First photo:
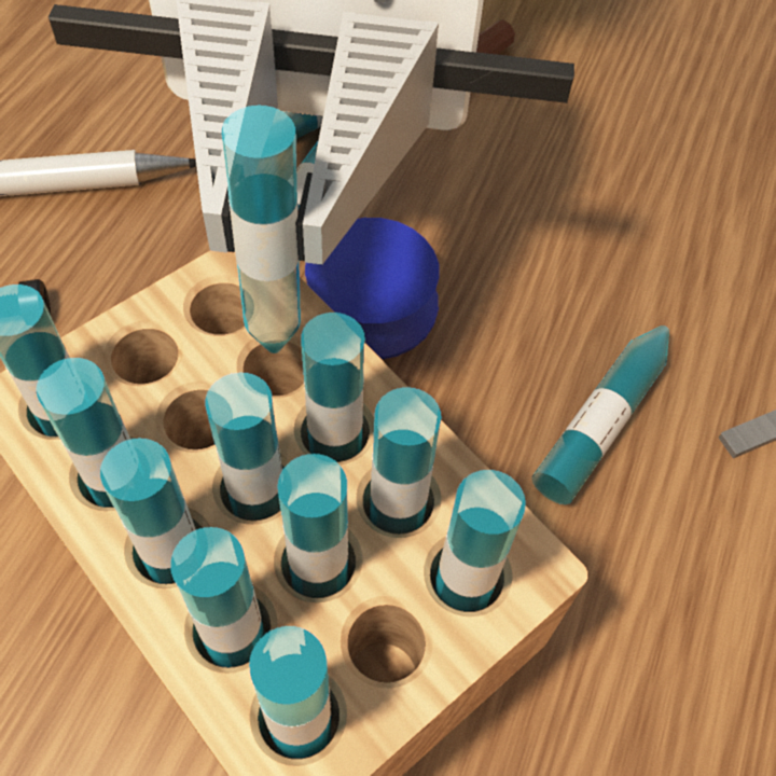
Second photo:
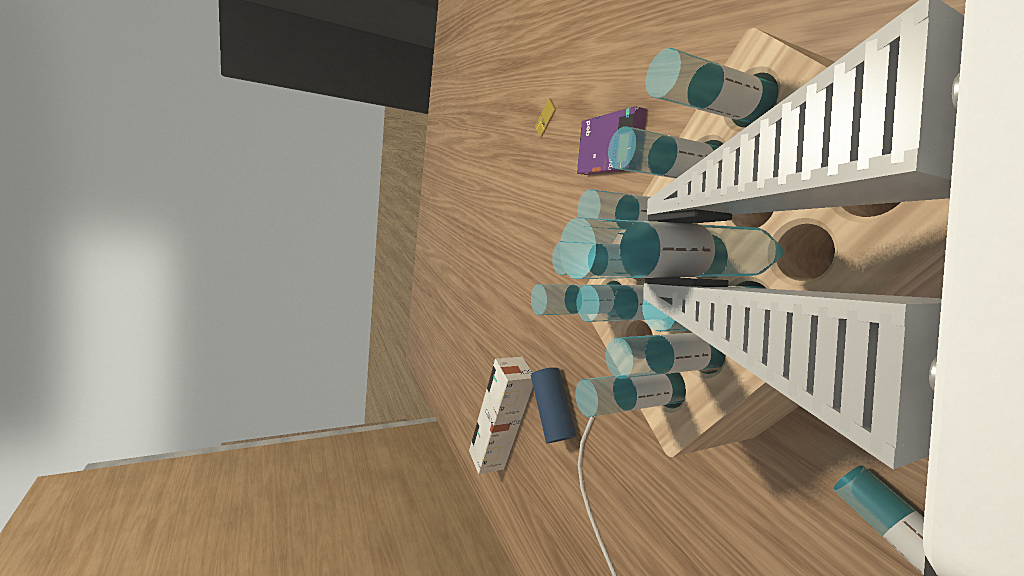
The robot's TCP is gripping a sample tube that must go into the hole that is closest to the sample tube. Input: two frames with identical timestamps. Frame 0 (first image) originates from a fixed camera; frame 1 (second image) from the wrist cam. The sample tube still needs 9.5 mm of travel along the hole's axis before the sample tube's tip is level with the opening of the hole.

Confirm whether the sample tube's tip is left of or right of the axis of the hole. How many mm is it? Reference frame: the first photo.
Right, 0.1 mm
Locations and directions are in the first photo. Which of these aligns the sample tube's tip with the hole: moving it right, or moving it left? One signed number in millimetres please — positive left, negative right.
0.1
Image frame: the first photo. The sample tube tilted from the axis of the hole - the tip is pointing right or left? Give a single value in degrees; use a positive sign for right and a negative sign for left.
-1
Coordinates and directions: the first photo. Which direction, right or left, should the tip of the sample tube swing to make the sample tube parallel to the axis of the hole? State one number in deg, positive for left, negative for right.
-1
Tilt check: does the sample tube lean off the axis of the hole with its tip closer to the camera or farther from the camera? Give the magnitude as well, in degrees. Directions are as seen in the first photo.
0°
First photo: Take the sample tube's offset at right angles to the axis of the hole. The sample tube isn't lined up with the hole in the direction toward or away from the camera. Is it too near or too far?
Too near
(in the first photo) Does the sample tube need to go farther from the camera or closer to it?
Farther from the camera, by 1.0 mm.
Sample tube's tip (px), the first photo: [274, 347]
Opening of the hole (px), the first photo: [276, 364]
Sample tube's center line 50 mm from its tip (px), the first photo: [265, 220]
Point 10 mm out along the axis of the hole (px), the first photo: [273, 343]
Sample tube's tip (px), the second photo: [778, 252]
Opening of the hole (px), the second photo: [800, 252]
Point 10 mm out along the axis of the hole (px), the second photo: [780, 251]
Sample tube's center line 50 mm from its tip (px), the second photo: [659, 250]
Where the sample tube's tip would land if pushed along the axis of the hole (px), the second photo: [797, 253]
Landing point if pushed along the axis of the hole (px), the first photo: [276, 367]
